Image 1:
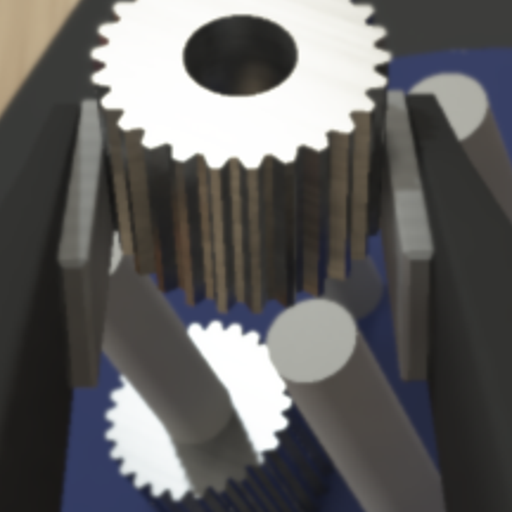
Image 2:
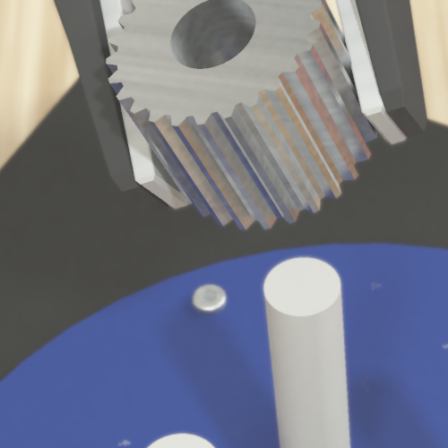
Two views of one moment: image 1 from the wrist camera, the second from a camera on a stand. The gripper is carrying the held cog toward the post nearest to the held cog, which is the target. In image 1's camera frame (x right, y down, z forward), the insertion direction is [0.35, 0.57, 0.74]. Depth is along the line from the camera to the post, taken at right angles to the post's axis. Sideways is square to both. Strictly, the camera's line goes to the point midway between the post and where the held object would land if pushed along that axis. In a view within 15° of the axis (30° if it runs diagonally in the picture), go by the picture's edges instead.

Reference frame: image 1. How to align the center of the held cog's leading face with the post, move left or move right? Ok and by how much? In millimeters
1.4 mm left

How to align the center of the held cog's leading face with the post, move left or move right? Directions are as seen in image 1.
left

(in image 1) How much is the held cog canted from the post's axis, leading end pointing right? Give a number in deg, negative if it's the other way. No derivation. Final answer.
-17

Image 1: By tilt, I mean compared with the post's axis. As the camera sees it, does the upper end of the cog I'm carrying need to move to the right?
No

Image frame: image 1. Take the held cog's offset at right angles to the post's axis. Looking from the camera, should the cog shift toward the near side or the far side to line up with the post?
Far side

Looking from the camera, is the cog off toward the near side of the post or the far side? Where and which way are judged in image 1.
Near side
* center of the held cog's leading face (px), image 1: [245, 204]
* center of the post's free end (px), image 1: [310, 340]
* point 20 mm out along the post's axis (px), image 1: [249, 238]
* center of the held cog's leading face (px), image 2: [276, 140]
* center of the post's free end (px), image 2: [302, 286]
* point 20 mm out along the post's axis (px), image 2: [293, 175]
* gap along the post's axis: 25.9 mm
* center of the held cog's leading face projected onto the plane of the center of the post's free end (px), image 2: [289, 286]
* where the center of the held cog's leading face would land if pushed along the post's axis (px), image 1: [325, 339]

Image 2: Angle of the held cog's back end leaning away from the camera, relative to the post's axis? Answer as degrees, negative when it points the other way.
-5

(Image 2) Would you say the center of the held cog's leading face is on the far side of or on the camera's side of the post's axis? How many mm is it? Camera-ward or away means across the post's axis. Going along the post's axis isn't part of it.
0.2 mm to the far side
